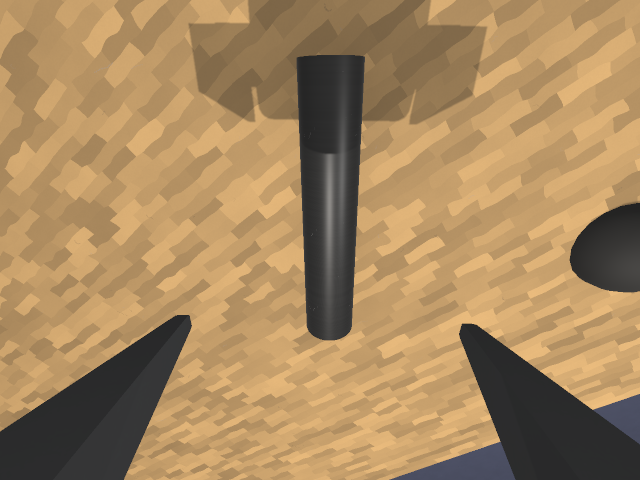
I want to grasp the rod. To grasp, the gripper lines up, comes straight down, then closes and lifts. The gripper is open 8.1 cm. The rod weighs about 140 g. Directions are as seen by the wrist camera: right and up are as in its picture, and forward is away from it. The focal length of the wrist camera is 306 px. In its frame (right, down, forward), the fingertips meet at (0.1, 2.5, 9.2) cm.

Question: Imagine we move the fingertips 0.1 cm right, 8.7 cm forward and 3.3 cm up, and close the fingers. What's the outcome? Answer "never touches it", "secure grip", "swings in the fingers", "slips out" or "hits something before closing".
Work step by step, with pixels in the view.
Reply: Open fingertips: (255, 224) and (393, 227)
Their height above the table: 2.9 cm
Way in: clear.
The fingers overlap it by 0.5 cm from their tips.
They meet a corner or a slope.
That's too steep for friction to hold.
Answer: slips out
